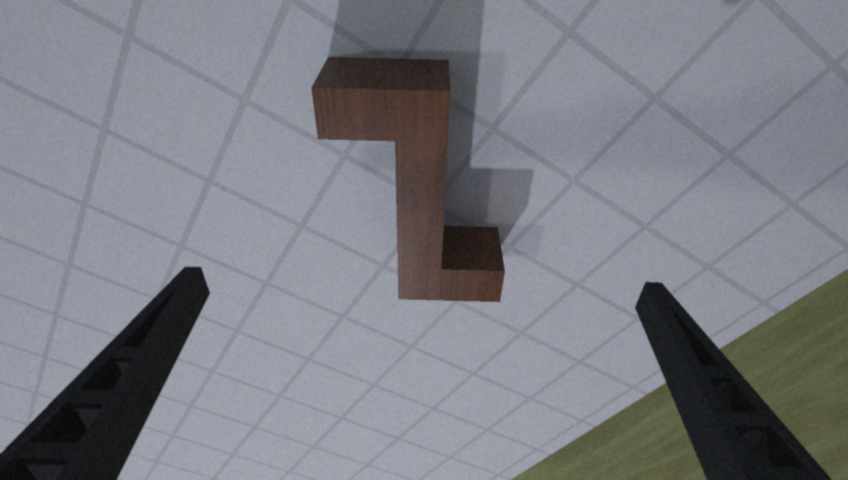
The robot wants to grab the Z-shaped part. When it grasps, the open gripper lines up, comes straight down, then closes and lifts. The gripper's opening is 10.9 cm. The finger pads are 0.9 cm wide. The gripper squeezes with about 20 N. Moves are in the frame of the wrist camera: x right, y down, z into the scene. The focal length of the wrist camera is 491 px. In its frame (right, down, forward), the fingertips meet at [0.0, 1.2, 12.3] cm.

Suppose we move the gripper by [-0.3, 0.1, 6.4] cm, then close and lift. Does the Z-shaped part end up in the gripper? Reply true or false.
false
